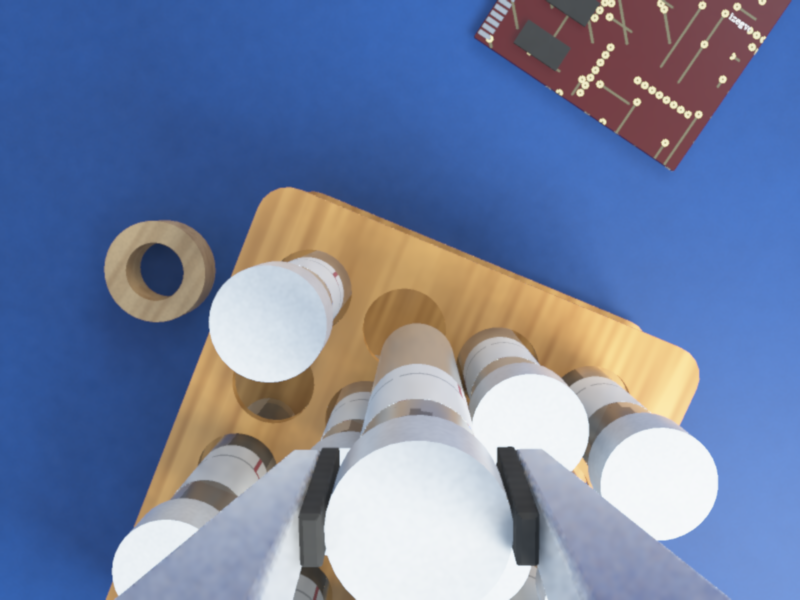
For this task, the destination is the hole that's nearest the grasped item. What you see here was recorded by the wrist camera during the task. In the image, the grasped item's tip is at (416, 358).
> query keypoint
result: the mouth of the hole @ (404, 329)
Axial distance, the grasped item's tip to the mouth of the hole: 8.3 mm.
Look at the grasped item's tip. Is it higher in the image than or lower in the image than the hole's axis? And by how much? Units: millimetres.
5.2 mm lower
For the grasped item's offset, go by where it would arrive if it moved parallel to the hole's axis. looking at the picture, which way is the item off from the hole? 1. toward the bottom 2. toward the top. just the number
1
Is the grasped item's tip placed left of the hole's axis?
No
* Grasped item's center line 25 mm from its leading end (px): (417, 383)
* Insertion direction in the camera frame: [0.02, -0.12, 0.99]
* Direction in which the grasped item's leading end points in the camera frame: [0.02, -0.12, 0.99]
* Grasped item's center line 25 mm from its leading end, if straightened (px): (417, 383)
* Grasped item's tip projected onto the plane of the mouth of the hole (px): (416, 352)
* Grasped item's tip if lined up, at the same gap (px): (403, 335)
